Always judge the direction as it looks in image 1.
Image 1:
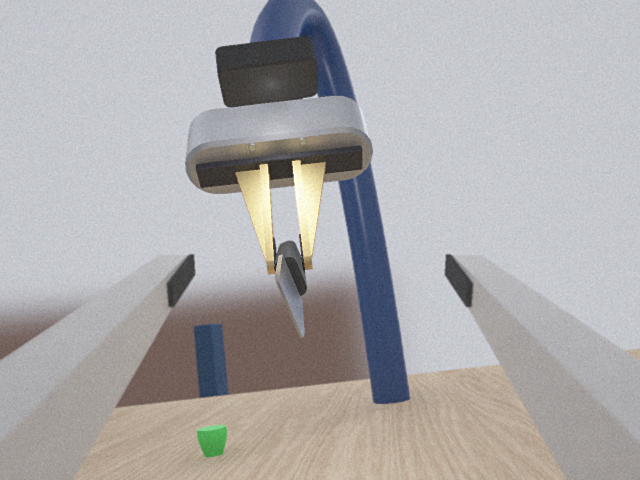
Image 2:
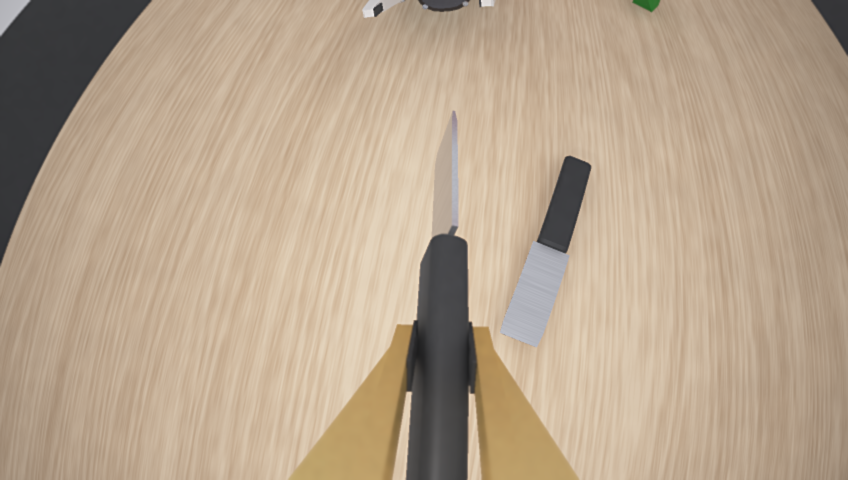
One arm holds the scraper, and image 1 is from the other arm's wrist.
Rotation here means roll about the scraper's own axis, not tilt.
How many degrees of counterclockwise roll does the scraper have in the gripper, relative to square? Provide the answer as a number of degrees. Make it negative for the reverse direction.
16
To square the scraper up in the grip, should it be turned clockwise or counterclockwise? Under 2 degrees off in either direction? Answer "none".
Clockwise
